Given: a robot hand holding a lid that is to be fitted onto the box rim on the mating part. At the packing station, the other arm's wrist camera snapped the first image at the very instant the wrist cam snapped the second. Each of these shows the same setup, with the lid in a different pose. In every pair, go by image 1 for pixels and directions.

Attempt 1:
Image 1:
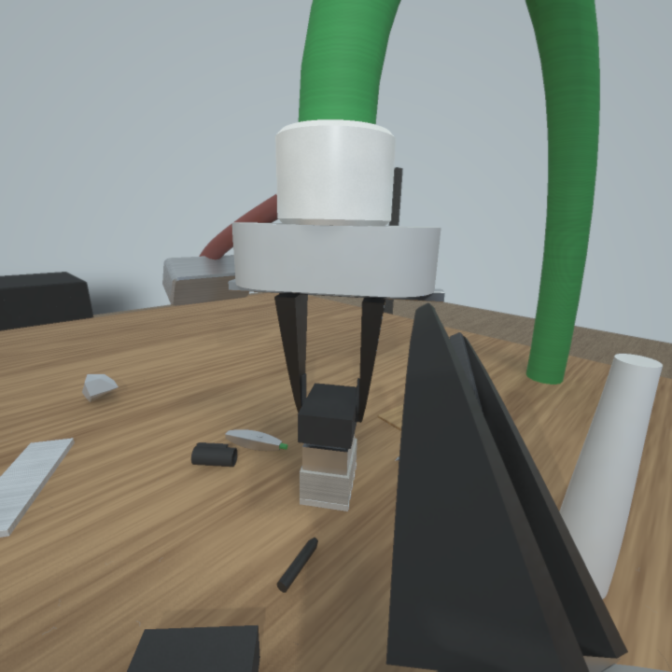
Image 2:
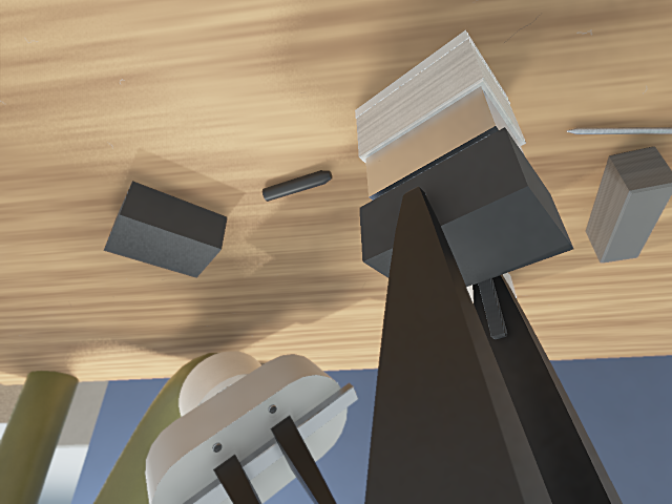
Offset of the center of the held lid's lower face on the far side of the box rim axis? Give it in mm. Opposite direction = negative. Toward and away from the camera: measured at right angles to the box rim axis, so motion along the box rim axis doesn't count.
0.0
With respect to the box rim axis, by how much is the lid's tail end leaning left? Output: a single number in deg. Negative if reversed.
0.0
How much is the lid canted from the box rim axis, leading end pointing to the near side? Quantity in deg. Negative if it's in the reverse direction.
0.0
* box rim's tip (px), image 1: [330, 431]

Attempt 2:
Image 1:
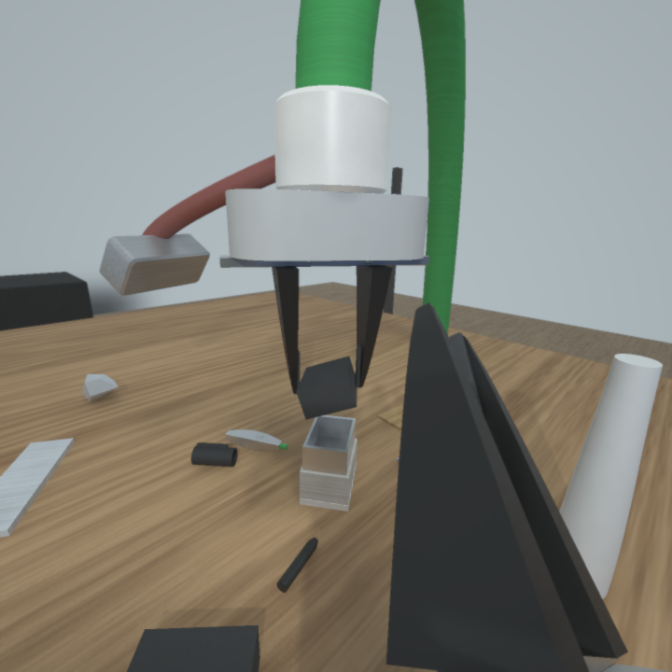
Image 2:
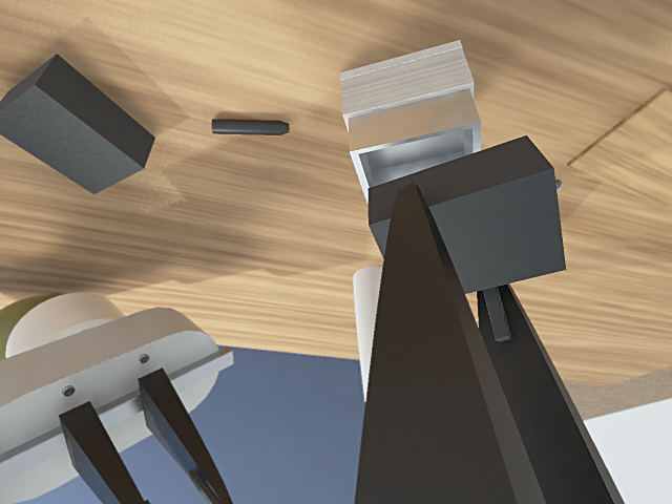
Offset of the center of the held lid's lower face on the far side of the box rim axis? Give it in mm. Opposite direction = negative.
9.2
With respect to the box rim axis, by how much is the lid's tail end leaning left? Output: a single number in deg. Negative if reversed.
17.8
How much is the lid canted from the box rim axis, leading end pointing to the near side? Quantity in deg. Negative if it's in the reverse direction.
4.6
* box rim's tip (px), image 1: [330, 431]

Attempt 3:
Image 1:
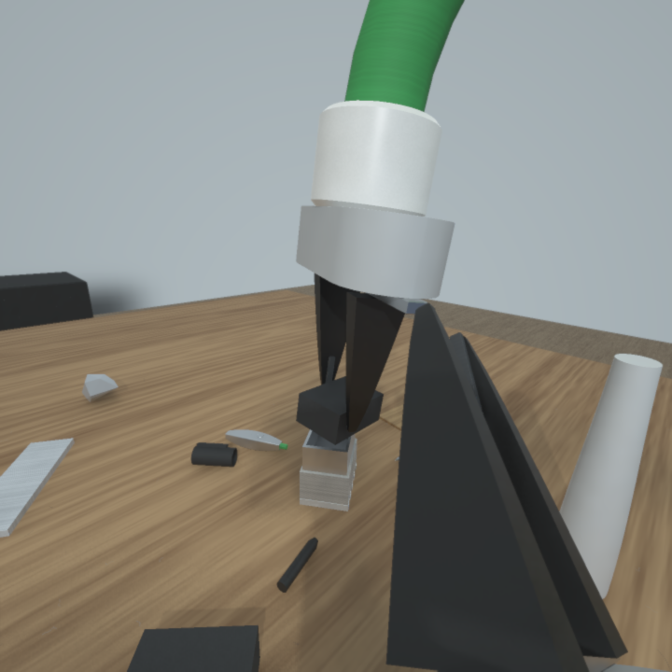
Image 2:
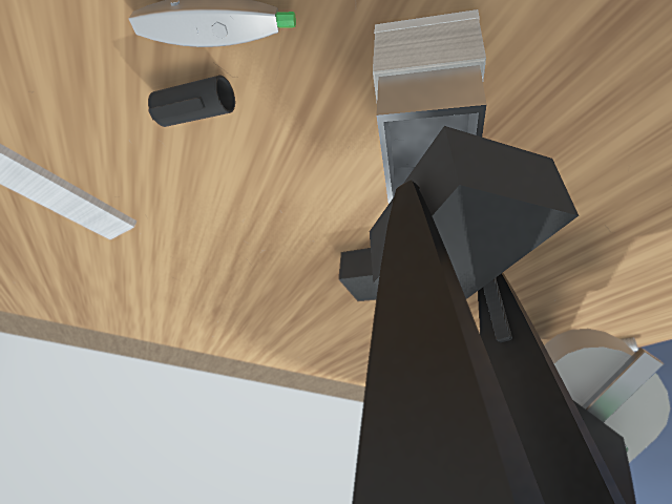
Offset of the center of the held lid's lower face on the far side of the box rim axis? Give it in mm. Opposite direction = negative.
-4.5
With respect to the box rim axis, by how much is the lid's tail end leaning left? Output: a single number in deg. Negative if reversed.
-6.3
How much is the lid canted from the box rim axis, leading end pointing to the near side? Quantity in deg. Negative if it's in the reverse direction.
0.3
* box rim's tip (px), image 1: [330, 431]

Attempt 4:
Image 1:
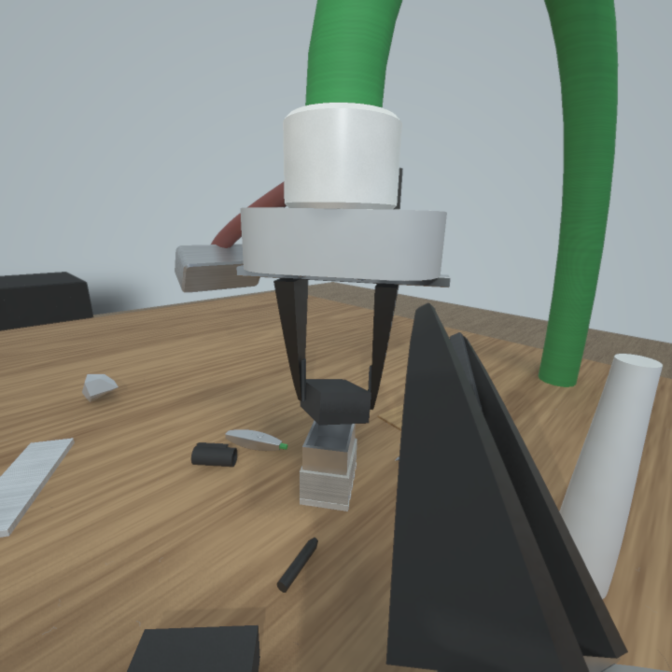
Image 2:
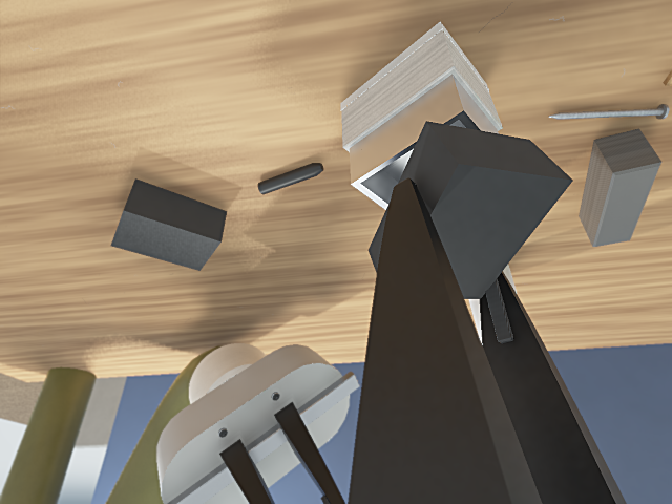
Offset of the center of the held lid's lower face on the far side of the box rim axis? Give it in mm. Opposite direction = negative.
2.9
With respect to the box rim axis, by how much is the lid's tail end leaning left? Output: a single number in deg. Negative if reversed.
-2.8
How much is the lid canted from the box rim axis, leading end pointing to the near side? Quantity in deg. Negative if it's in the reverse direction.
14.9
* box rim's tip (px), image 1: [330, 431]

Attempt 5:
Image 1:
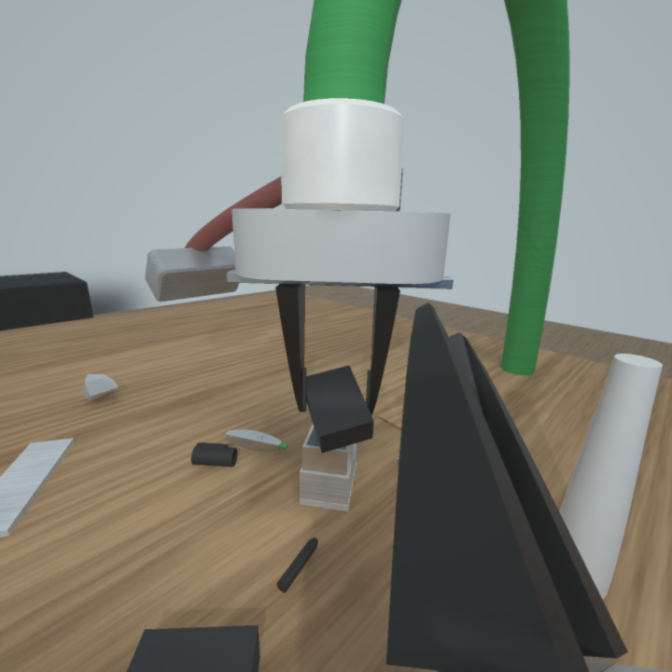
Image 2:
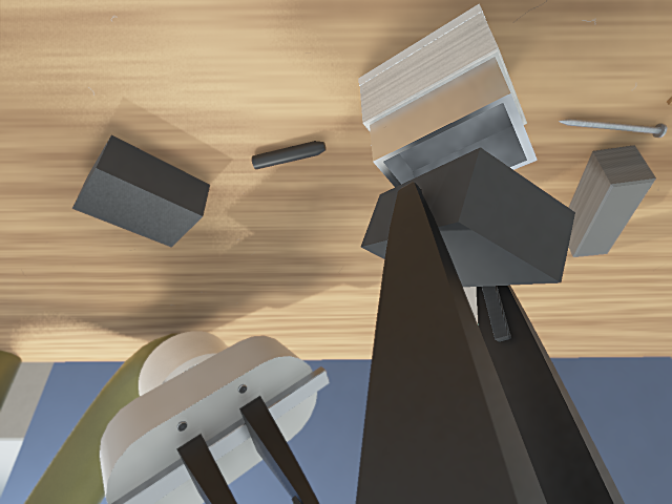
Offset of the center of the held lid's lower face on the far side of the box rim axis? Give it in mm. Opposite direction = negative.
-1.6
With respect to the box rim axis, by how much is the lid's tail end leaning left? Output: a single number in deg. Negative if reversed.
2.9
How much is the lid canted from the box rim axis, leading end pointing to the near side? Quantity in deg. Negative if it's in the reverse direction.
-26.8
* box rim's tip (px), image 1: [330, 431]
